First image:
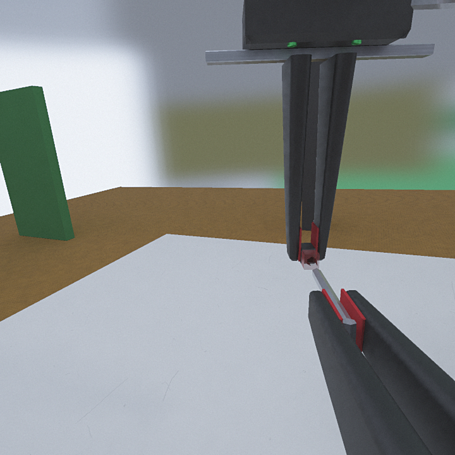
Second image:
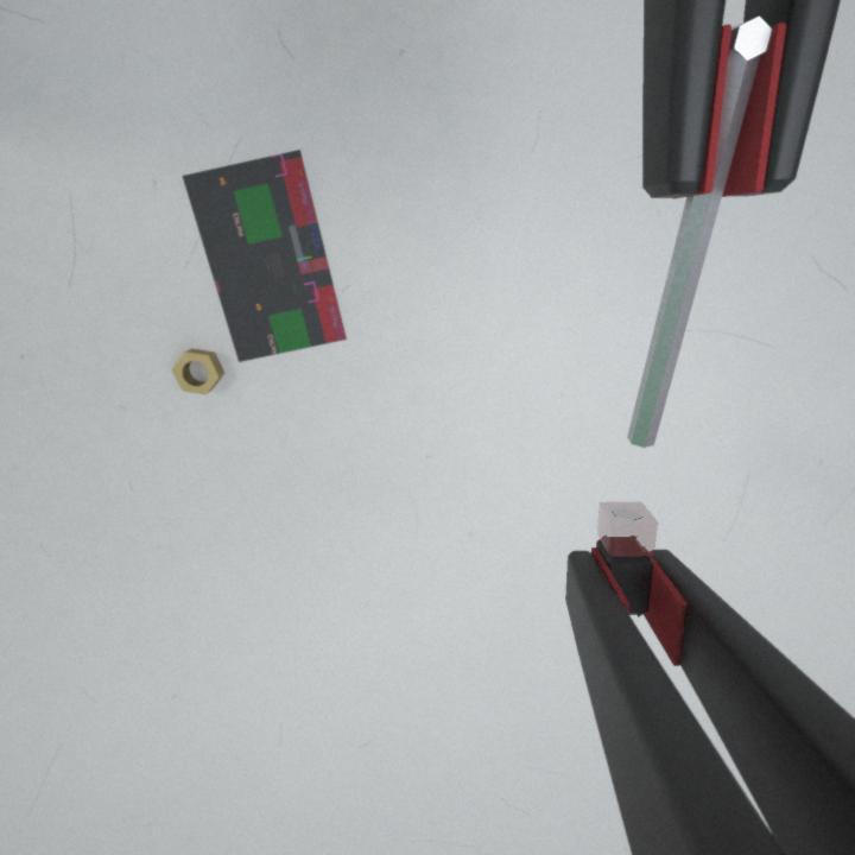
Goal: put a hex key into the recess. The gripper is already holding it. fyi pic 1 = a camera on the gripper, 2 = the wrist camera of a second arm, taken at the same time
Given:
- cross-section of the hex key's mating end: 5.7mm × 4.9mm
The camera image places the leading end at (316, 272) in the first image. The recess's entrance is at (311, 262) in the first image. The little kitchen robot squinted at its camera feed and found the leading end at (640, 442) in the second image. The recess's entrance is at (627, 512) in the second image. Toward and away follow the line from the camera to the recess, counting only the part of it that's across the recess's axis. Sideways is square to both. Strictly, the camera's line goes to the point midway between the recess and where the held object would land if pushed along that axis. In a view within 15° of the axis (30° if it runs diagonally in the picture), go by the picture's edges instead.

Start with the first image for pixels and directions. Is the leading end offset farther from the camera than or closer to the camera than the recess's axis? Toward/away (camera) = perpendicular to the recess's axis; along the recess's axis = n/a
closer
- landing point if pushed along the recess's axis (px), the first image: (309, 261)
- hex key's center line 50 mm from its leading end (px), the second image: (705, 190)
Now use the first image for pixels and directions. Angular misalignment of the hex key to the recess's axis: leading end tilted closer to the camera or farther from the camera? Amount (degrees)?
farther, 10°
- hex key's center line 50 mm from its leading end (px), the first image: (334, 305)
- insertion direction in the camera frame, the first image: [0.02, -0.28, 0.96]
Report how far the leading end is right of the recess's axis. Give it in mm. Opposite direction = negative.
-1
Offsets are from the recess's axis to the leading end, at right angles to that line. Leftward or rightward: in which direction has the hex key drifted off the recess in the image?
Leftward
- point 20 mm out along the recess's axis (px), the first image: (320, 275)
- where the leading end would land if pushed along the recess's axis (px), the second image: (633, 512)
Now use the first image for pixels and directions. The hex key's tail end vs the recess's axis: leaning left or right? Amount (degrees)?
0°
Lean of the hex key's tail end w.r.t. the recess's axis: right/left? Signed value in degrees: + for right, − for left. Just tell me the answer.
0
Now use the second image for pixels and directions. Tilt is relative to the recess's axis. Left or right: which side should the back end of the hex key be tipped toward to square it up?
Left
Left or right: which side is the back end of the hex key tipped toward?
Right
